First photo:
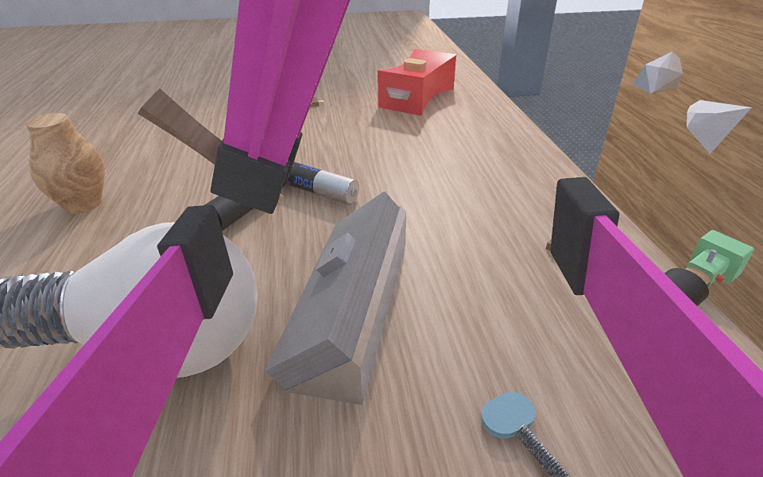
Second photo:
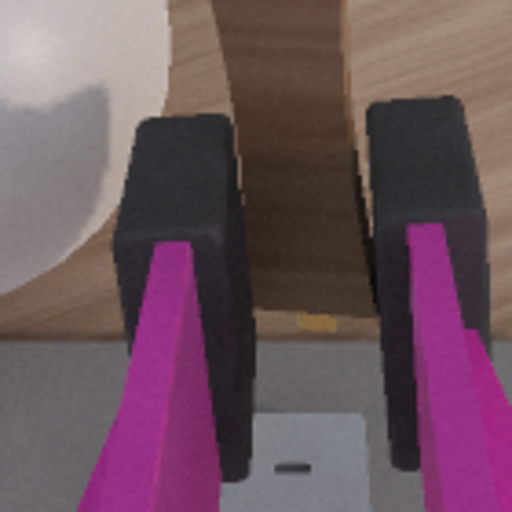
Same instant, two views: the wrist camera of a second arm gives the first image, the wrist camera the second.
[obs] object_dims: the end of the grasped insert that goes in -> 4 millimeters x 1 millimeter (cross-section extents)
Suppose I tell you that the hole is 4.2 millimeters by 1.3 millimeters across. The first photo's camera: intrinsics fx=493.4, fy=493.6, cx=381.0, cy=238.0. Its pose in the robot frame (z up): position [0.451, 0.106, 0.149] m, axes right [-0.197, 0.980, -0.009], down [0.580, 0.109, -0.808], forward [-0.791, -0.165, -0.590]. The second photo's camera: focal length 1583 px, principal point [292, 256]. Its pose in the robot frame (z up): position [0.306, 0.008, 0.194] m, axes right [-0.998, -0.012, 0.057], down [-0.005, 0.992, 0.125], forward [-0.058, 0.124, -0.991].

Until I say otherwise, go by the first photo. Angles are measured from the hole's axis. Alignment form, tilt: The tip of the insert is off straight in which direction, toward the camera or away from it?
The tip is off straight by 3° away from the camera.
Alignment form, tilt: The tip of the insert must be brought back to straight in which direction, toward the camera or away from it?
The tip must be brought back 3° toward the camera.
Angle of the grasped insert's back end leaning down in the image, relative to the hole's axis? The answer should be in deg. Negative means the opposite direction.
8
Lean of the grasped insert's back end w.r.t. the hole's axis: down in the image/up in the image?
down
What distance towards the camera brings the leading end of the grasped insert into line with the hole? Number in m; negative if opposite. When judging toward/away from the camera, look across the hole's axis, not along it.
0.0009
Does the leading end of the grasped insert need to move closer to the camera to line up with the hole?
yes
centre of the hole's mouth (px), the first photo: [332, 250]
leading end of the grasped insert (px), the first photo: [281, 199]
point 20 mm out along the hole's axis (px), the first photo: [297, 217]
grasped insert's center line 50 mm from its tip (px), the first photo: [168, 115]
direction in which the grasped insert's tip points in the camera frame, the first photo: [0.72, 0.57, 0.40]
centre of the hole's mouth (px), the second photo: [292, 468]
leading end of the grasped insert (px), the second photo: [318, 326]
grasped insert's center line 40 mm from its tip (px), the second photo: [282, 16]
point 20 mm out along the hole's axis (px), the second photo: [302, 378]
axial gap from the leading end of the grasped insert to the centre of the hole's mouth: 0.0295 m
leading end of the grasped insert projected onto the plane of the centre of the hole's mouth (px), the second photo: [300, 466]
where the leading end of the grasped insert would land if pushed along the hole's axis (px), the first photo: [332, 249]
